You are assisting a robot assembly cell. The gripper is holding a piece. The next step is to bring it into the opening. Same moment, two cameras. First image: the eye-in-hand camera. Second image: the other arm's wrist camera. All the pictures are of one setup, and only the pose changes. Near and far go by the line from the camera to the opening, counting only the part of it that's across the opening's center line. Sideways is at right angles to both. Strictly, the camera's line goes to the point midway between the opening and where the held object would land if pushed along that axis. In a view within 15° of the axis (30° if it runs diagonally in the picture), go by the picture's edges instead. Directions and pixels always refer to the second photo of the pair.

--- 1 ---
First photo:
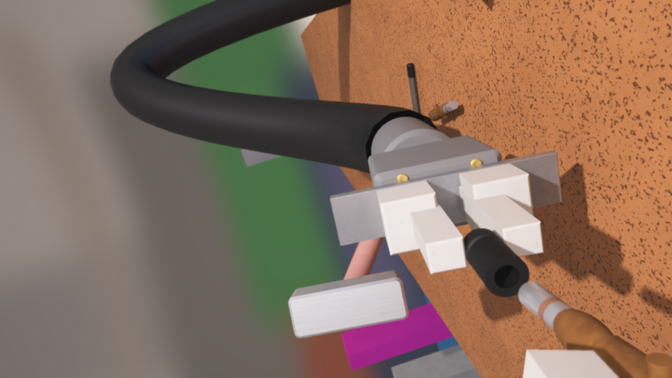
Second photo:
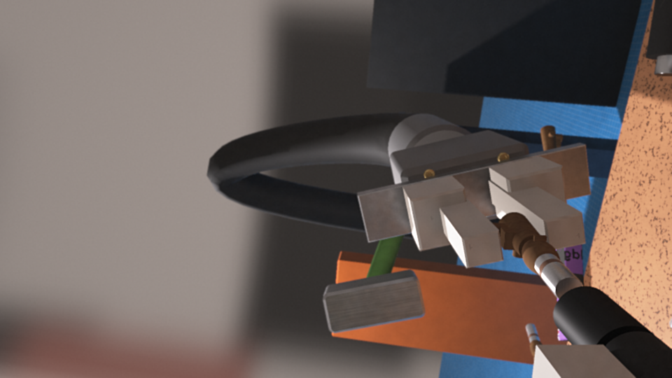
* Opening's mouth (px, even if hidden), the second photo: (582, 312)

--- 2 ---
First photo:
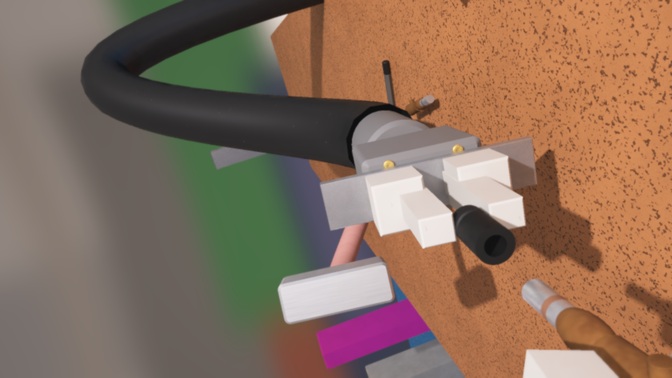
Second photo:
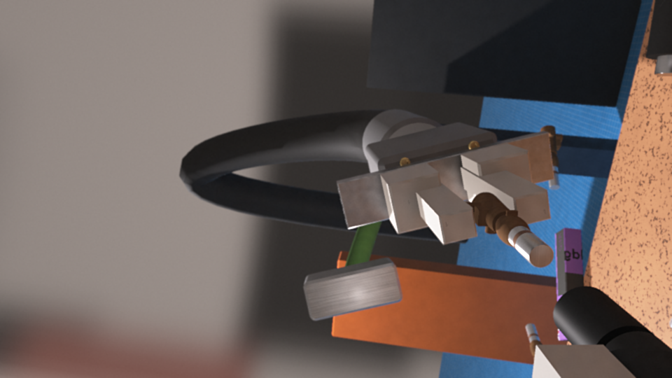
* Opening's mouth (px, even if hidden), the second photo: (582, 312)

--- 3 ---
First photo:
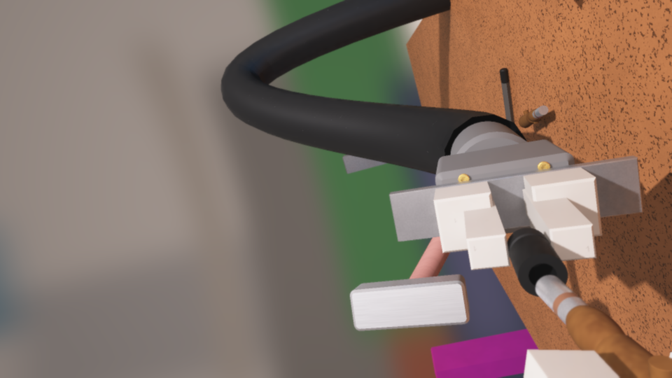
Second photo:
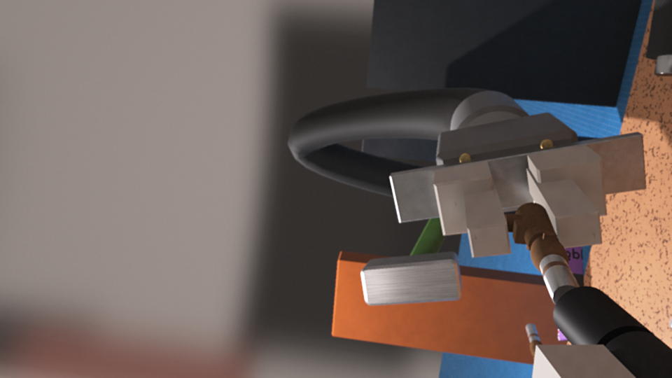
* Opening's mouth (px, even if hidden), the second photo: (582, 312)

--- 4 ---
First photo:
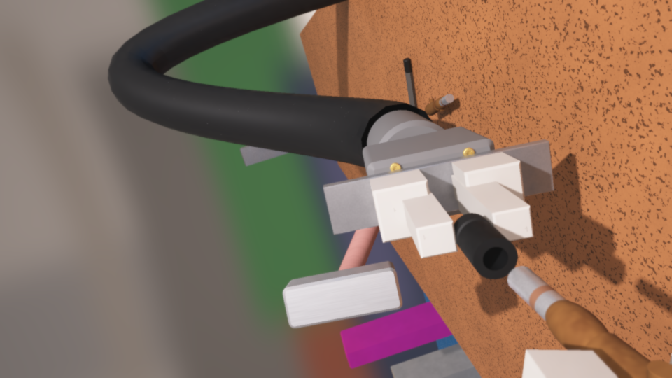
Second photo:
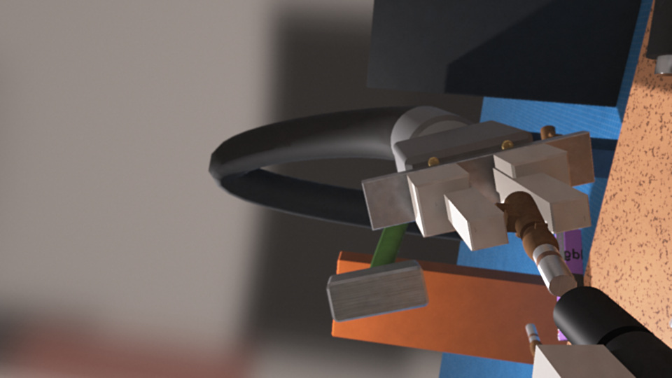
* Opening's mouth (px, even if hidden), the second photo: (582, 312)
